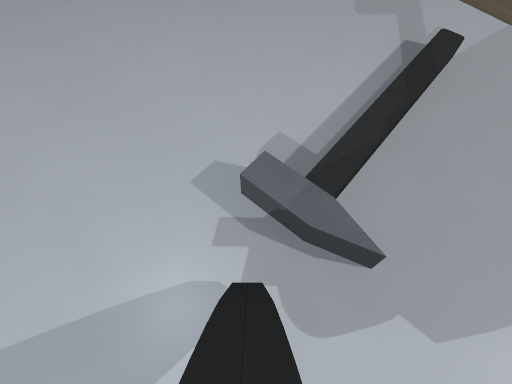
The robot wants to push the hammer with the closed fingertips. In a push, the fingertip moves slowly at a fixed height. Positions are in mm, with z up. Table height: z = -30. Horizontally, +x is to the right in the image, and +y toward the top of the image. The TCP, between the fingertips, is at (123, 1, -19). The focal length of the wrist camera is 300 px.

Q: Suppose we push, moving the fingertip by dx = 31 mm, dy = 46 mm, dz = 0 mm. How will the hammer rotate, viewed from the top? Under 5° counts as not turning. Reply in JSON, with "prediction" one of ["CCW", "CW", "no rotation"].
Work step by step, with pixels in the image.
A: The push goes from (247, 288) to (302, 207).
In the image, it goes mostly up.
The center of mass is at (313, 189).
The push's line passes through the center of mass.
Pushing up, through the center of mass, slides it with almost no turn.
Answer: {"prediction": "no rotation"}
